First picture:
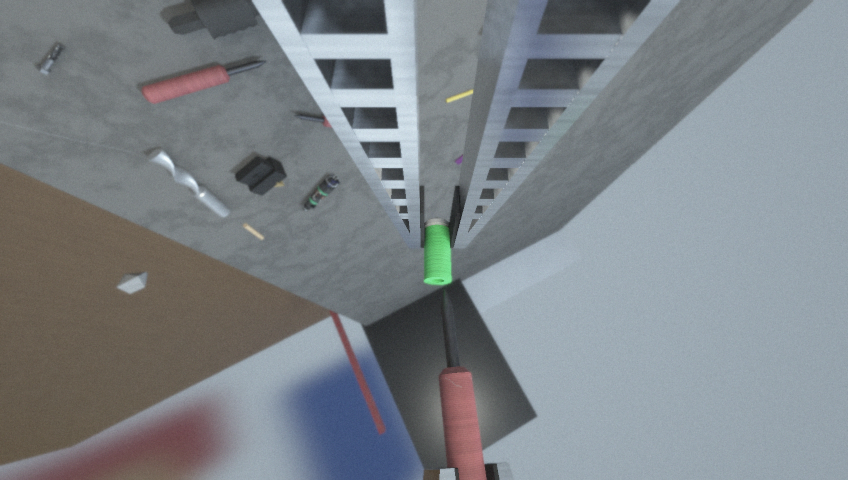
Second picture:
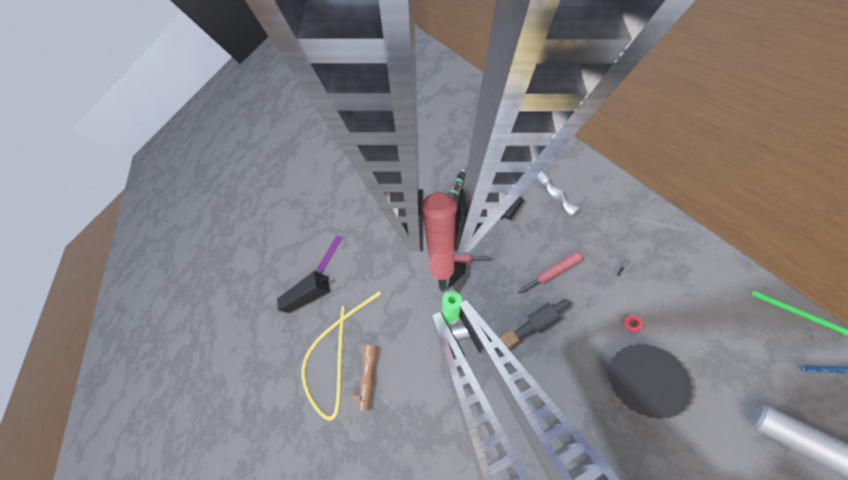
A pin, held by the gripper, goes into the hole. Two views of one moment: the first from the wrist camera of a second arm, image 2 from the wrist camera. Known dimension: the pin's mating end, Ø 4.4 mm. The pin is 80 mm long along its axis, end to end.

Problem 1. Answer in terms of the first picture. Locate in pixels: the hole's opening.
[437, 280]

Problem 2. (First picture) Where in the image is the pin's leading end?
[444, 289]

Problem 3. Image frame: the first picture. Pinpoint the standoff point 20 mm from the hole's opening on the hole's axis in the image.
[438, 338]

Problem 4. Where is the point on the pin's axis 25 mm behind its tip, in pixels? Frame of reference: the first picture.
[452, 360]

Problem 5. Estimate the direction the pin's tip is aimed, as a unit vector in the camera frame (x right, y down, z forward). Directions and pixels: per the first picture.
[-0.09, -0.88, 0.46]

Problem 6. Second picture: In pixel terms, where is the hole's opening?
[452, 299]

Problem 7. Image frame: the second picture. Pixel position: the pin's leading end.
[443, 291]

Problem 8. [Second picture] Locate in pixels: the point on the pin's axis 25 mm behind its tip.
[442, 272]

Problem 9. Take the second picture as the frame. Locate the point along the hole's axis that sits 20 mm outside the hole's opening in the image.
[454, 282]

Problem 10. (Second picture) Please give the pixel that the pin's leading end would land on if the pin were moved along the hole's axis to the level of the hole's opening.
[442, 293]

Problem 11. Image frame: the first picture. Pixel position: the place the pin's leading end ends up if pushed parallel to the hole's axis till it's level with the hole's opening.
[444, 285]

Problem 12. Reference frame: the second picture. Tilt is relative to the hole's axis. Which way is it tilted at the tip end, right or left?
right

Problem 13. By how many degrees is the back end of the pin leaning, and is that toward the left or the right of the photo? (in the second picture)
2°, toward the left.

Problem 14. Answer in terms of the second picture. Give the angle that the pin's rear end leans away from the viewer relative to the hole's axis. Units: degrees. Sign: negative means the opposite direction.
-6

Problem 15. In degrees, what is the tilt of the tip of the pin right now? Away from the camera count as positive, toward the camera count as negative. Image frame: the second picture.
+6°

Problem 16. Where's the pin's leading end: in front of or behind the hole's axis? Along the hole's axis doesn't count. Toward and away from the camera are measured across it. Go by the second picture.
Behind

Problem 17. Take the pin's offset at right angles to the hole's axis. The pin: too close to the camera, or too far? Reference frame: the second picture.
Too far
